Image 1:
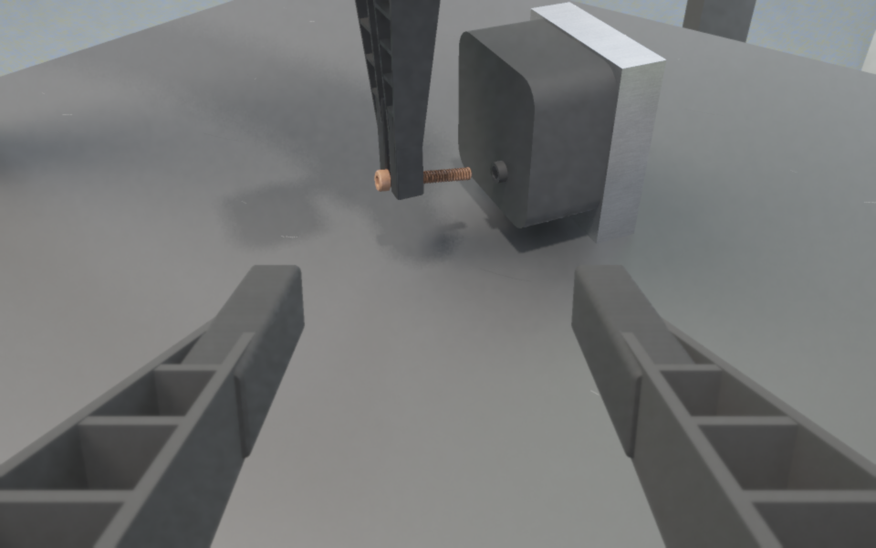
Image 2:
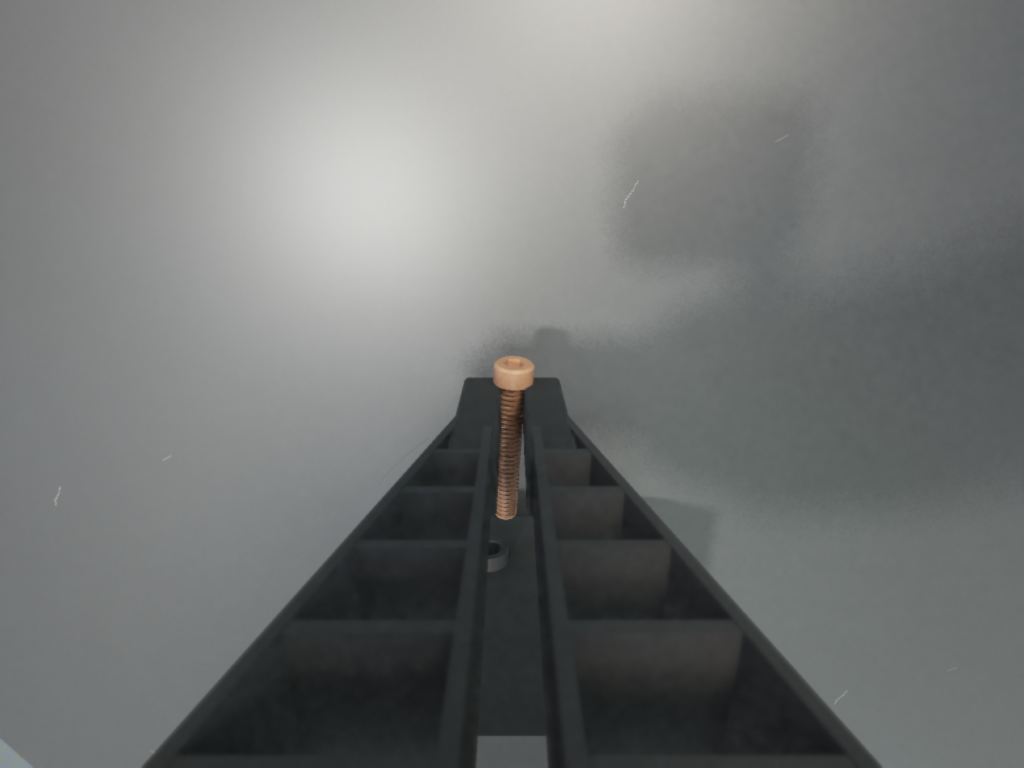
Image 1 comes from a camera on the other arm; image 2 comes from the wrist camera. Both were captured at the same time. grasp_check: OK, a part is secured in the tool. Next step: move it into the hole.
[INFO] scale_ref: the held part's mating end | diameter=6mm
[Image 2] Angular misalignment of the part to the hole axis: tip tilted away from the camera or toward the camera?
away
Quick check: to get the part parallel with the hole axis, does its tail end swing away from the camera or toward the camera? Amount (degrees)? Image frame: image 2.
7 deg away
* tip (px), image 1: [469, 173]
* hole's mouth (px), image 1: [494, 173]
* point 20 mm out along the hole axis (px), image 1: [454, 182]
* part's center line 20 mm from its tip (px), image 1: [427, 177]
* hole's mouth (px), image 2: [490, 547]
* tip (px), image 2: [505, 512]
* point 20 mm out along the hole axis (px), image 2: [489, 482]
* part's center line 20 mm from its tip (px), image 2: [509, 448]
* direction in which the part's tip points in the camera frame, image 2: [-0.05, 0.89, 0.44]
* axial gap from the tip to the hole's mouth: 11 mm
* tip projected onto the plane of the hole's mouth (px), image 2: [505, 547]
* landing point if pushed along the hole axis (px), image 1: [490, 168]
